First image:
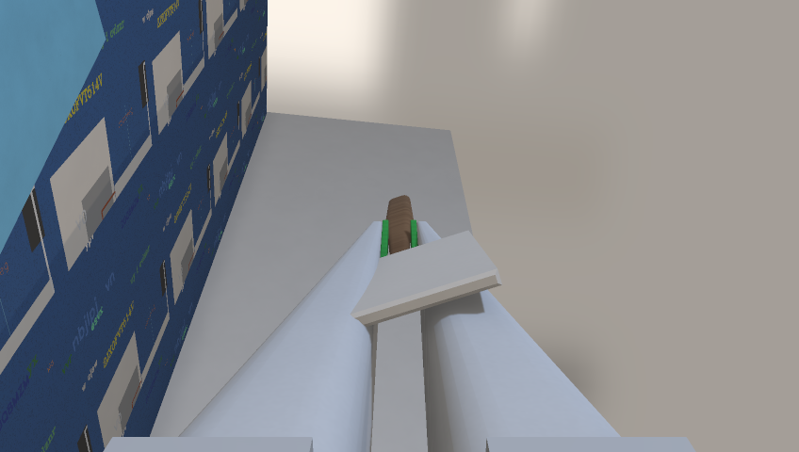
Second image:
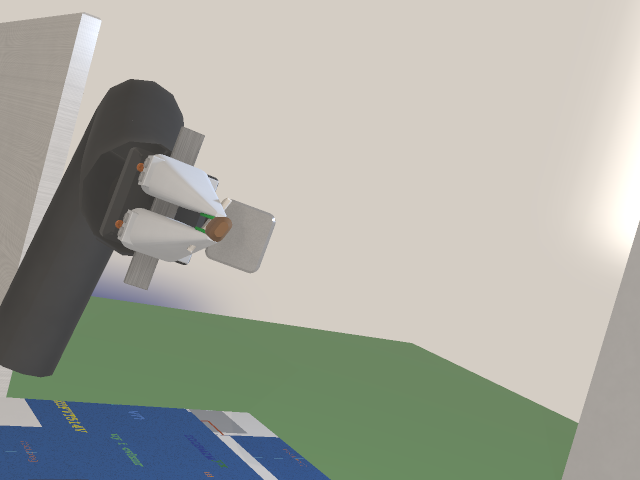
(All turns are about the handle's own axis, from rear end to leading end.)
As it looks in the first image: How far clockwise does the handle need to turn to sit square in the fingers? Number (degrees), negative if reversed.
+17.6

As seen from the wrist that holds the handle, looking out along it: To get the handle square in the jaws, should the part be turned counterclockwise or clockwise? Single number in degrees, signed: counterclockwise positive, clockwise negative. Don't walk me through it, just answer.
-17.6

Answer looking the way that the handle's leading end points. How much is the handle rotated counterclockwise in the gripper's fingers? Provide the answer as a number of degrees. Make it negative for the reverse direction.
+17.6
